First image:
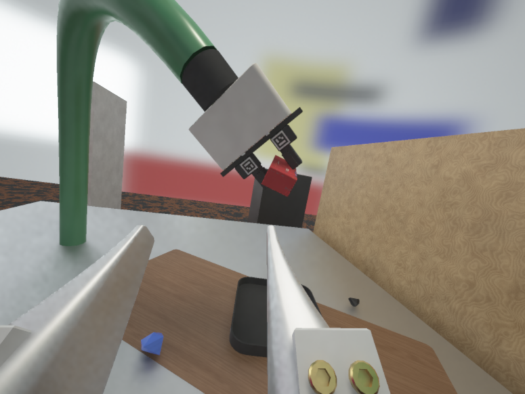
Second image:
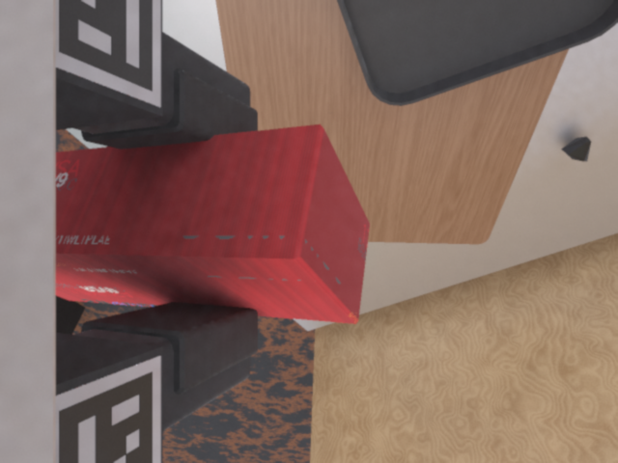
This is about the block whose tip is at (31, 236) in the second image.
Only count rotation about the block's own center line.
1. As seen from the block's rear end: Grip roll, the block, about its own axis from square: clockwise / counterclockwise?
Clockwise
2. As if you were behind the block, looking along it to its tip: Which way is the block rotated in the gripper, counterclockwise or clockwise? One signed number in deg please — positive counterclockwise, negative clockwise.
-26
